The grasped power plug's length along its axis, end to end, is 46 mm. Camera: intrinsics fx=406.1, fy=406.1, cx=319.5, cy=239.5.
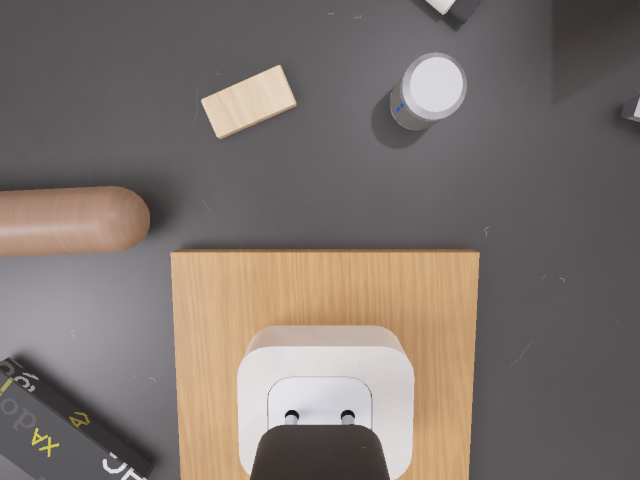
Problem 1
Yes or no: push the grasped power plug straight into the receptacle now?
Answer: Yes. It's lined up and straight, so slide it straight in.
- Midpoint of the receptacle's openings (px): (319,416)
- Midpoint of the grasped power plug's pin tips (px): (319,420)
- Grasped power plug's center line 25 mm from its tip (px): (319,471)
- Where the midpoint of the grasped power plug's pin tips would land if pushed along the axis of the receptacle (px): (319,417)
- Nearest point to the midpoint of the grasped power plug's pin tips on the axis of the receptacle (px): (319,419)
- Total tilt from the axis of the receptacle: 0 degrees
